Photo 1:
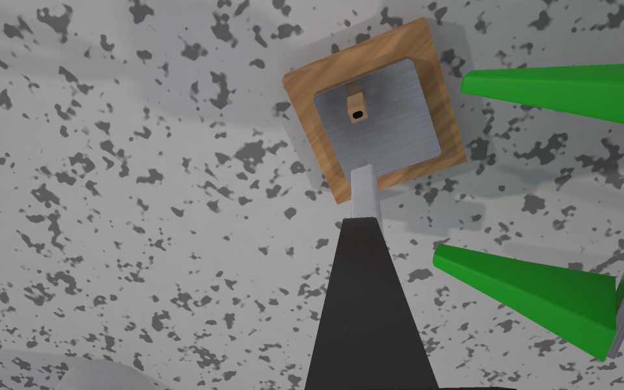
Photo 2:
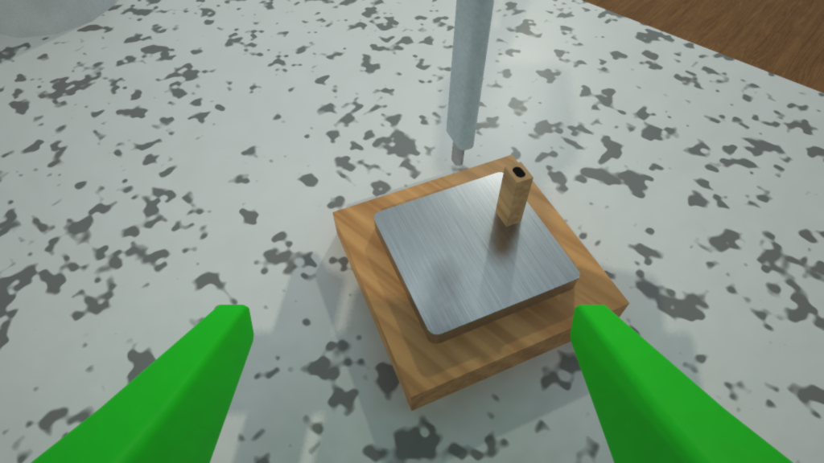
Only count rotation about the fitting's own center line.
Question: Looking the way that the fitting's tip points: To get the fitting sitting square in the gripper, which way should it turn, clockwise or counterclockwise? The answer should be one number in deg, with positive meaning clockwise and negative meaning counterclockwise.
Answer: 16
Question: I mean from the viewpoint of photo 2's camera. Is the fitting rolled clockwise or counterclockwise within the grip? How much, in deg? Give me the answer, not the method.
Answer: 16 degrees counterclockwise
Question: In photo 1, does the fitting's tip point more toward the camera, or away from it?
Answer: away
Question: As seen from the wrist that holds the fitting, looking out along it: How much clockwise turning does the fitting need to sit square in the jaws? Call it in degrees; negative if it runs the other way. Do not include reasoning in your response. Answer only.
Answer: 16
